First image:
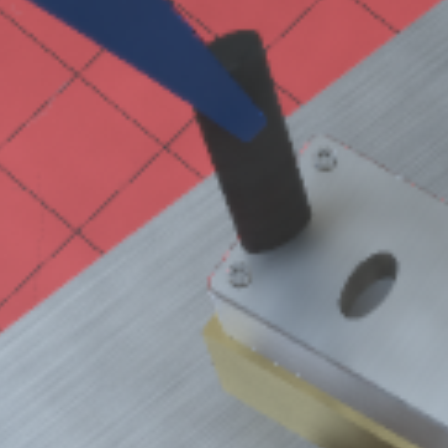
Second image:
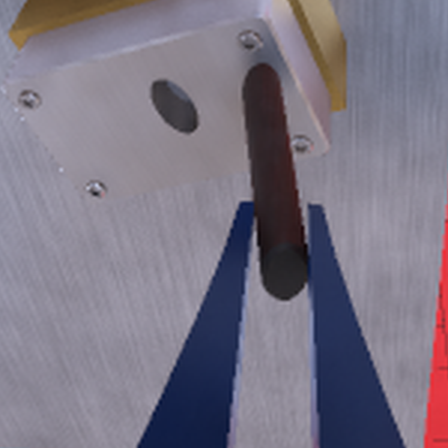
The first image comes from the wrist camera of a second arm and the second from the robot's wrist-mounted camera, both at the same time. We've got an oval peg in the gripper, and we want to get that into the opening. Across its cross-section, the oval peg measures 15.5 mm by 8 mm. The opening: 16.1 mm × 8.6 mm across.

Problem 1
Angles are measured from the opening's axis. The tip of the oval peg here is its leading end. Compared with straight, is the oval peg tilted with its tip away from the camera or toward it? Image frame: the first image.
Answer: It's tilted with its tip toward the camera.
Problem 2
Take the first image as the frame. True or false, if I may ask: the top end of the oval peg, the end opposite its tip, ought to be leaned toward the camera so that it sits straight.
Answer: True
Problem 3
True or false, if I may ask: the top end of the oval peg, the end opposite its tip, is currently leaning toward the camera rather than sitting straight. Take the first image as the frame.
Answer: False
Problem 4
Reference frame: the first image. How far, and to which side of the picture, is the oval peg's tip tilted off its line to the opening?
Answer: 3° to the right
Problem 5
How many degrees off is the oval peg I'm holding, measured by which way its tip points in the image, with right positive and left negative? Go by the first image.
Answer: 3°
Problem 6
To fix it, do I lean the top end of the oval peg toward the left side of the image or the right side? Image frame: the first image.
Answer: Right side
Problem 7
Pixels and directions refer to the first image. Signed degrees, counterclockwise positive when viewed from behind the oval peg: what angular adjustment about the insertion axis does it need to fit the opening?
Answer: +22
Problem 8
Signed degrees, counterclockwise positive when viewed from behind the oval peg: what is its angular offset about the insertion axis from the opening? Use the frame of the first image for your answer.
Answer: -22
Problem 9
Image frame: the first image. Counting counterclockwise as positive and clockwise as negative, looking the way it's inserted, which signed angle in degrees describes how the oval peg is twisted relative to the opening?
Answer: -22°
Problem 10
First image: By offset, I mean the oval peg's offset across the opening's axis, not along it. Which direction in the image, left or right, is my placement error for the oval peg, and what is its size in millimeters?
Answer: Left, 14.8 mm
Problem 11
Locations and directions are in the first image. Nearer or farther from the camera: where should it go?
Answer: nearer
